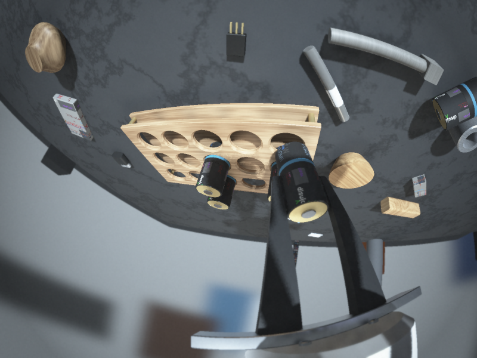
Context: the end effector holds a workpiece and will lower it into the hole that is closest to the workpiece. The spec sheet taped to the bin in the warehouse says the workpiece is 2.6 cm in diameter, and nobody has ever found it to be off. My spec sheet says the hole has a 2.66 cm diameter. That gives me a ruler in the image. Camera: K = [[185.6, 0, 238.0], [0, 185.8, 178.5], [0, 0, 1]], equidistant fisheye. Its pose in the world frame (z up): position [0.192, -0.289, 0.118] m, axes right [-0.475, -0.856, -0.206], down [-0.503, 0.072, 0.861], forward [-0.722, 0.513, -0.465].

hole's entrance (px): (286, 146)
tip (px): (291, 154)
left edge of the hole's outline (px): (270, 144)
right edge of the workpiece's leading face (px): (308, 153)
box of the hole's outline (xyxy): [270, 134, 303, 156]
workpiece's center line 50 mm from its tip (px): (308, 213)
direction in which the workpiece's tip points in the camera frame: [-0.02, -0.76, 0.65]
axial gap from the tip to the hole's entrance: 8.5 mm
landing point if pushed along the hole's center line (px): (292, 146)
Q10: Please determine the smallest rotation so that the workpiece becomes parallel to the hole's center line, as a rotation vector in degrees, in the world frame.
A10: [-17, -4, 0]
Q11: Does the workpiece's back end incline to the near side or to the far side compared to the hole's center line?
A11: near side
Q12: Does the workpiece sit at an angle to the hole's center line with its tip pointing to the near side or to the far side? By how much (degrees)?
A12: far side, 10 deg
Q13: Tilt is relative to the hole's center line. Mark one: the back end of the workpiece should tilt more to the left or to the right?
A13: left
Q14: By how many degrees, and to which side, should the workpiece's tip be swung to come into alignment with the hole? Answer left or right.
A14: 15 degrees, right
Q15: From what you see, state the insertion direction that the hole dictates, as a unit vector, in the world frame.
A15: [0.00, 0.00, -1.00]
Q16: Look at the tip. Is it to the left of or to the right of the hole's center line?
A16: right
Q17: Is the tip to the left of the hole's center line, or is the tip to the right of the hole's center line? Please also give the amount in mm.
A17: right, 4.4 mm
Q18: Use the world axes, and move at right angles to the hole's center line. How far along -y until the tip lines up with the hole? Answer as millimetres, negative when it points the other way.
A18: -4.3
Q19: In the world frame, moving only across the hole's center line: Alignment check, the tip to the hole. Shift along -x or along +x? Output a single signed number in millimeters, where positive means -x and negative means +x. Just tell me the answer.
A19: -1.2
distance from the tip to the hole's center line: 4.4 mm
